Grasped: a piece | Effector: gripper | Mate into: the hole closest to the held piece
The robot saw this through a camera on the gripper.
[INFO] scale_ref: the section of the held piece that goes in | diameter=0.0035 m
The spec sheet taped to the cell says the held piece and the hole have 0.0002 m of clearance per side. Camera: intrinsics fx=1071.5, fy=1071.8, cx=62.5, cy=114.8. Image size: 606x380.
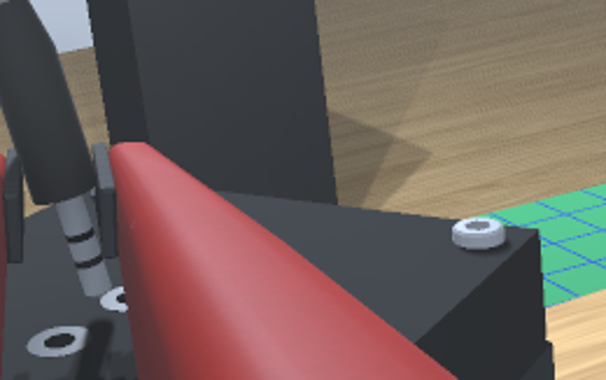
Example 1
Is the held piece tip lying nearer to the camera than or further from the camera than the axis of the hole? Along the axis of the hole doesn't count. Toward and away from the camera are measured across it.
nearer

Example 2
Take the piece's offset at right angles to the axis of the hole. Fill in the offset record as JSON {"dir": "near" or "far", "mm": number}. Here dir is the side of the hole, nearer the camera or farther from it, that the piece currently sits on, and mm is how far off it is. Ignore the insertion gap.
{"dir": "near", "mm": 2.6}

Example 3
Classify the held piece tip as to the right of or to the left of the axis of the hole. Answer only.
left

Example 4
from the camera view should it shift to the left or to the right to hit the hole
to the right

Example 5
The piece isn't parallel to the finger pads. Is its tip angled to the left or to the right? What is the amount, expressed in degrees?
right, 15 degrees

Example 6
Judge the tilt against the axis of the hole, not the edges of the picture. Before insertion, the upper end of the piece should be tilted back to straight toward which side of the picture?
Right
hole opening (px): x=130, y=297
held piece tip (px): x=99, y=293
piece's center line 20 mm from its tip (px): x=50, y=145
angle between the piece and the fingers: 93 degrees
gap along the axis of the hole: 2.4 mm
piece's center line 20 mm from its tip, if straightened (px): x=73, y=141
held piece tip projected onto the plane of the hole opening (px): x=102, y=310
